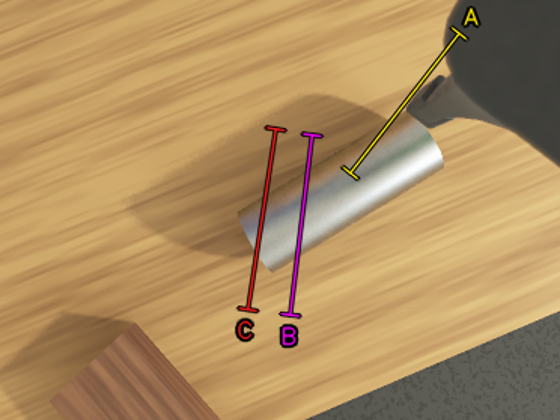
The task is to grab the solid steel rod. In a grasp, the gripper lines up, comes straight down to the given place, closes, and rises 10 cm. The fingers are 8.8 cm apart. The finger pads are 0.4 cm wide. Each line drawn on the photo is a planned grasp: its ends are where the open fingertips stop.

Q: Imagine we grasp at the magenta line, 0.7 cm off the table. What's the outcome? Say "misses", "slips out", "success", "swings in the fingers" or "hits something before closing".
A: swings in the fingers
